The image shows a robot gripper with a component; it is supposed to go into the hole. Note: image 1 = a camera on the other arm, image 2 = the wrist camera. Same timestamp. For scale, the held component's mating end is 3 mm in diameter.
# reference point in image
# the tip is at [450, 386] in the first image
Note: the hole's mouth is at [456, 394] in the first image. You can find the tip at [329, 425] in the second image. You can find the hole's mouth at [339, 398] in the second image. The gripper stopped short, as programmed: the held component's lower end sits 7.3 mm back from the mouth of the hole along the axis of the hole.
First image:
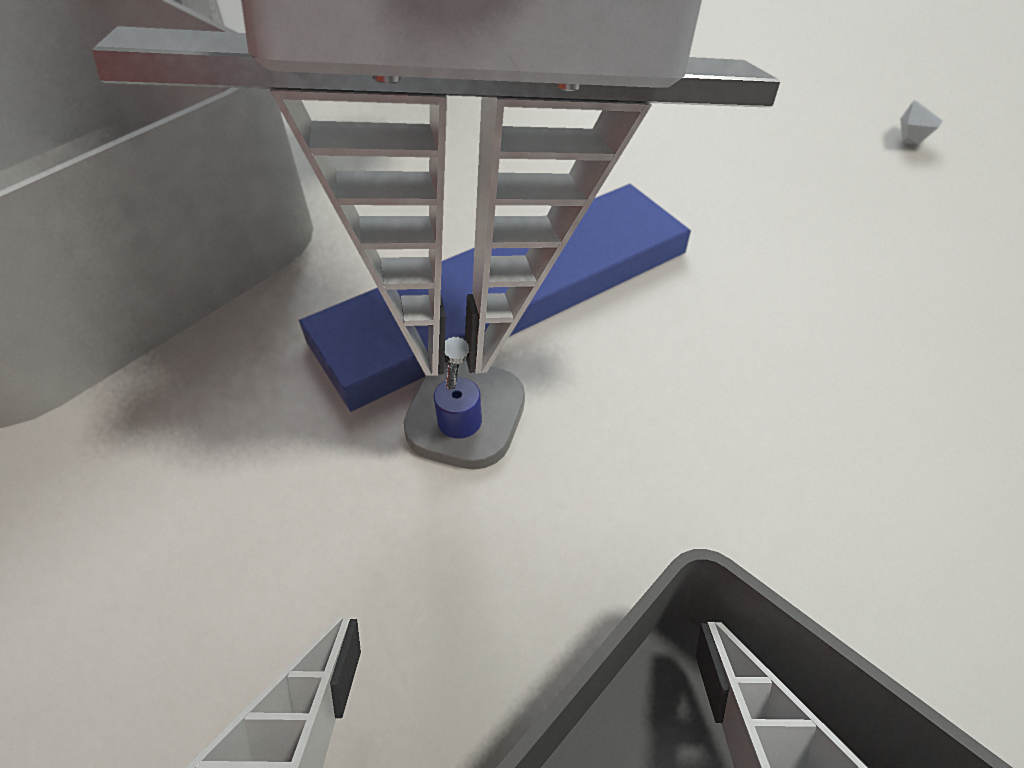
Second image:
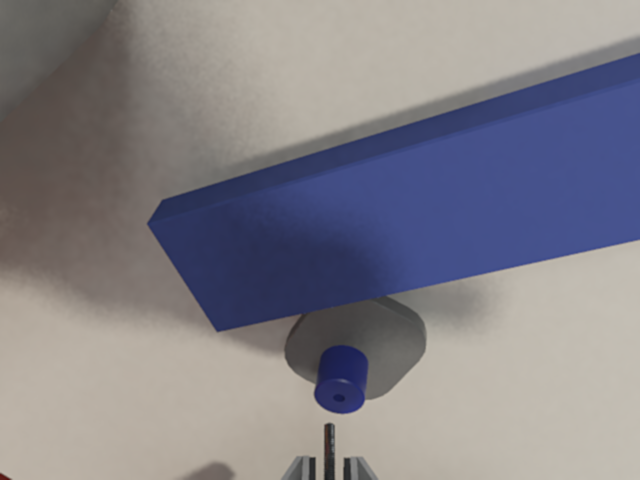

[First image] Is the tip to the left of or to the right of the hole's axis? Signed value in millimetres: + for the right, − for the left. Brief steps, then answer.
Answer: Tip at [450, 386], hole at [456, 394]
Gap along the axis ≈ 7.3 mm
Pushed straight in, it lands at [452, 401]
Its miss has a component of 5.2 px to the left
Scale that way ≈ 3.37 px/mm
Offset = 5.2 / 3.37 = 1.5 mm
Final answer: -1.5
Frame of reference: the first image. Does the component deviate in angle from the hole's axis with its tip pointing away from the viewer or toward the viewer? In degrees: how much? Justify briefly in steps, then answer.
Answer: If it were straight, the component would be seen about 40° from end-on
It's seen about 32° from end-on
Its rear end leans 40 - 32 = 8° toward the viewer, so its tip points away from the viewer
Final answer: 8° away
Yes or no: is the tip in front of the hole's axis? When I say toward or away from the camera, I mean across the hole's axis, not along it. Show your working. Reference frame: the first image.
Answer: The first image: tip at [450, 386], hole at [456, 394]
The second image: tip at [329, 425], hole at [339, 398]
Let g be the gap along the axis, d the offset away from the first image's camera, and s the offset to the right in the first image
s ≈ -1.5 mm
In the first image it looks 2.6 mm out along the axis: 0.63 g + 0.78 d = 2.6
In the second image it looks 7.2 mm out along the axis: 0.76 g - 0.64 d - 0.02 s = 7.2
Solving: g = 7.3 mm, d = -2.6 mm
Final answer: Yes
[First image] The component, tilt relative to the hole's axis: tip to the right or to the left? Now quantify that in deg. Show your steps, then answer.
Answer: Tip at [450, 386]
10 mm back along its center line: [453, 367]
If it were straight, that would be at [447, 363]
The difference has a component of 4.9 px to the right
At about 3.63 px/mm, that's 4.9 / 3.63 = 1.3 mm
Its rear end leans asin(1.3 / 10) = 7° that way, so its tip points to the left
Final answer: 7° left
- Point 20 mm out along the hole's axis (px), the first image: [452, 349]
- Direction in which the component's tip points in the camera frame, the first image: [-0.16, 0.52, 0.84]
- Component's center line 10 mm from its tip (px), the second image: [329, 461]
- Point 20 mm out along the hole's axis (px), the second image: [329, 461]
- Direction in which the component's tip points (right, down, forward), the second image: [0.01, -0.71, 0.71]
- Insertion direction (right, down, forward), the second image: [0.14, -0.58, 0.80]
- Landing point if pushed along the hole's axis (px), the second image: [332, 403]
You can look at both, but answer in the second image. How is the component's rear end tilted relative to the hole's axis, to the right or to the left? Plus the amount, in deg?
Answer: 8° right
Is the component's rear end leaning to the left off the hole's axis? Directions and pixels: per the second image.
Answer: No
